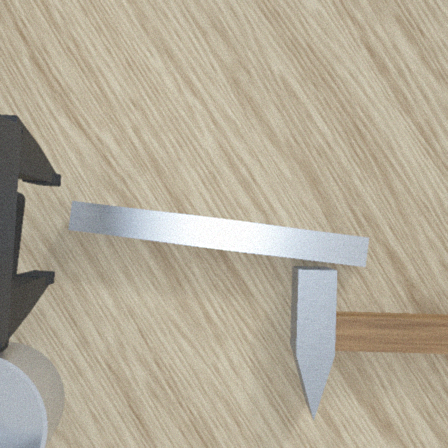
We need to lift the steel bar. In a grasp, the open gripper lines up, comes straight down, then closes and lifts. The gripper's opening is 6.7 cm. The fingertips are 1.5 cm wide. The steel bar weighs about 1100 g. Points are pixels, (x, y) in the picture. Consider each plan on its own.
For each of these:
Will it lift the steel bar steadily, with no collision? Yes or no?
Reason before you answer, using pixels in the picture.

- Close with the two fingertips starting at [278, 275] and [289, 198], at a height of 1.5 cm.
Way in: clear.
The fingers overlap it by 0.8 cm from their tips.
Width at the pads: 2.5 cm
Once gripped, the pads press on it head-on.
Weight: about 1100 g
Center of mass: [218, 233], 5.6 cm horizontally from the middle of where it's gripped
That's more twist than the pads can resist.
Answer: No

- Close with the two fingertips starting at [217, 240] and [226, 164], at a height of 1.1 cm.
Way in: a finger hits the steel bar at [206, 247].
Answer: No

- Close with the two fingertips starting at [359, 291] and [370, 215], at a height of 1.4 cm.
Way in: clear.
The fingers overlap it by 0.9 cm from their tips.
Width at the pads: 2.5 cm
Once gripped, the pads press on it head-on.
Weight: about 1100 g
Center of mass: [218, 233], 12.5 cm horizontally from the middle of where it's gripped
That's more twist than the pads can resist.
Answer: No

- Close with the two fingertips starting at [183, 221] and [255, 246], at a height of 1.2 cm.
Way in: a finger hits the steel bar at [172, 213].
Answer: No

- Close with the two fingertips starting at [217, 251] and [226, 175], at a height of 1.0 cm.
Way in: clear.
The fingers overlap it by 1.3 cm from their tips.
Width at the pads: 2.5 cm
Once gripped, the pads press on it head-on.
Weight: about 1100 g
Center of mass: [218, 233], 0.1 cm horizontally from the middle of where it's gripped
The pads can hold that.
Answer: Yes

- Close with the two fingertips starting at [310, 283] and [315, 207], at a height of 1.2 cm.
Way in: a finger hits the hammer at [305, 296].
Answer: No
